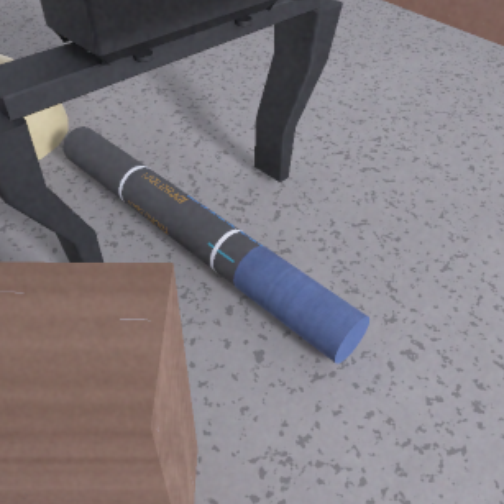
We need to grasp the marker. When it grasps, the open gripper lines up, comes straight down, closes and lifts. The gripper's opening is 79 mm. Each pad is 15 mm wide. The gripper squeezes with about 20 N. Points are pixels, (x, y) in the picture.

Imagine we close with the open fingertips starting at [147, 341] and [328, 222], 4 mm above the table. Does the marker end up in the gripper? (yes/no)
yes
